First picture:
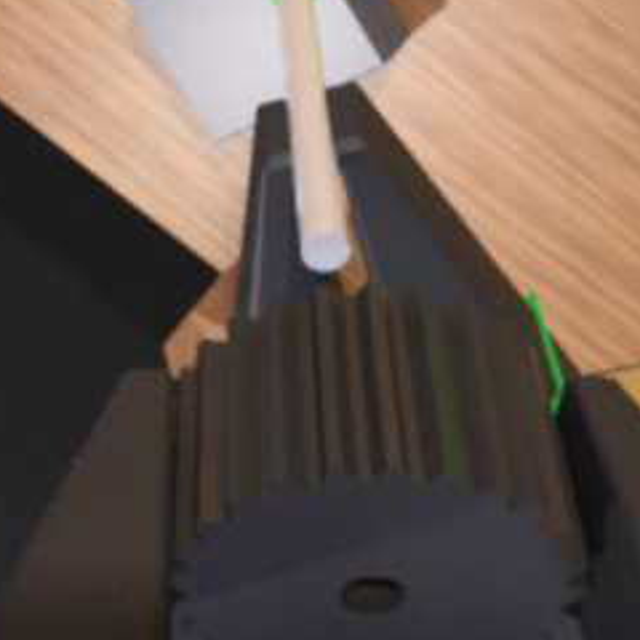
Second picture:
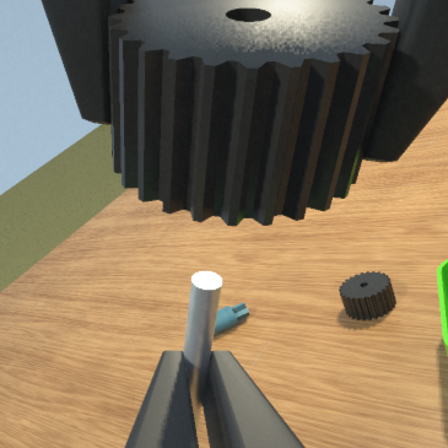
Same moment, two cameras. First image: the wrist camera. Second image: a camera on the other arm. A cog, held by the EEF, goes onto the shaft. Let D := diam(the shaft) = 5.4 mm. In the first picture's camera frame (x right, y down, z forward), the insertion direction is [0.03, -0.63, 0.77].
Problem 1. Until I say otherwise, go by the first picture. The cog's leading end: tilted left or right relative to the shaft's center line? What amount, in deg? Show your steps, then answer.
Leading end at (356, 412)
20 mm back along its center line: (372, 593)
If it were straight, that would be at (379, 585)
The difference has a component of 7.9 px left
At about 11.82 px/mm, that's 7.9 / 11.82 = 0.7 mm
Its rear end leans asin(0.7 / 20) = 2° that way, so its leading end points right
Answer: 2° right
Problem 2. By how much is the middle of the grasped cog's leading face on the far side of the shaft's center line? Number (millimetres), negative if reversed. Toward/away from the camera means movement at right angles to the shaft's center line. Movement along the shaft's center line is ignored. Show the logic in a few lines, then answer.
The first picture: leading end at (356, 412), shaft at (326, 252)
The second picture: leading end at (231, 157), shaft at (207, 280)
Let g be the gap along the axis, d the offset away from the first picture's camera, and s the offset to the right in the first picture
s ≈ 0.9 mm
In the first picture it looks 15.8 mm out along the axis: 0.65 g + 0.76 d = 15.8
In the second picture it looks 18.8 mm out along the axis: 0.8 g - 0.59 d + 0.06 s = 18.8
Solving: g = 23.8 mm, d = 0.5 mm
Answer: 0.5
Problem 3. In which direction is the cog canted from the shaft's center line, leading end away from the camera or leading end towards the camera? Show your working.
If it were straight, the cog would be seen about 47° from end-on
It's seen about 50° from end-on
Its rear end leans 50 - 47 = 3° away from the camera, so its leading end points towards the camera
Answer: Towards
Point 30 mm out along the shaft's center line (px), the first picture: (352, 458)
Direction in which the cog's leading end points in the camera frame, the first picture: [0.06, -0.68, 0.73]
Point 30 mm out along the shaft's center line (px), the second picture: (230, 115)
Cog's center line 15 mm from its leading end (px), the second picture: (243, 56)
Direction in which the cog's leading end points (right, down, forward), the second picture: [0.04, 0.74, 0.67]
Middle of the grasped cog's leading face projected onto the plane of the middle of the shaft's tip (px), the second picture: (212, 282)
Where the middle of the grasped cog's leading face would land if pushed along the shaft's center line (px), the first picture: (335, 255)
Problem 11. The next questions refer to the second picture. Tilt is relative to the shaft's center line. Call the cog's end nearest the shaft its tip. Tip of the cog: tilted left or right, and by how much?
Right by 2°
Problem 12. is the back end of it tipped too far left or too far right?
left
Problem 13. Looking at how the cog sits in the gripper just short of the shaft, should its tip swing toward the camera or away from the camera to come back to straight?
Its tip should swing 3° toward the camera.
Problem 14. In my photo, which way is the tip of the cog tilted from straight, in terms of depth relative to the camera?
Away from the camera
